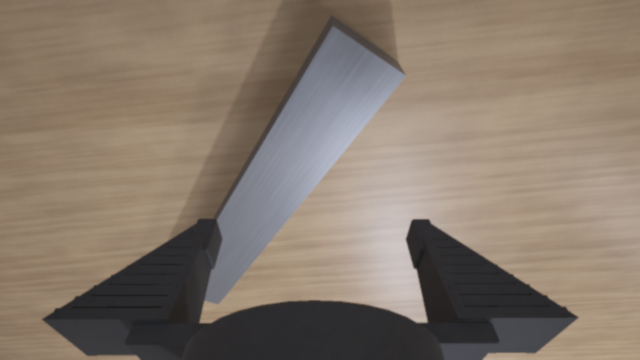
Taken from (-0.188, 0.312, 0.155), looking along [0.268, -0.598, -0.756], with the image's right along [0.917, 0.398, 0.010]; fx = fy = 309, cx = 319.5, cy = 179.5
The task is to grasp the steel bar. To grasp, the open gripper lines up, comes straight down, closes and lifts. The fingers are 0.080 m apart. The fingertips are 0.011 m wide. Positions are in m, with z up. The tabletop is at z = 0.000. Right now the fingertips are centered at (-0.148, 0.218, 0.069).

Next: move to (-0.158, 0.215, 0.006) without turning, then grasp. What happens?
It swings in the fingers, since they grip too far from its center of mass.

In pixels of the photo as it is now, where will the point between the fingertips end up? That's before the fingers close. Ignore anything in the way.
(298, 143)

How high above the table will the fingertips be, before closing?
0.006 m

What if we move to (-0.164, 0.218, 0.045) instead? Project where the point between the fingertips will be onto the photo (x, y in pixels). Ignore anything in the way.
(284, 180)

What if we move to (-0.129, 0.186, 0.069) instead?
(324, 276)

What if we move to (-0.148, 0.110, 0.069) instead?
(248, 331)

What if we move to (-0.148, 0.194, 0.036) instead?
(298, 208)
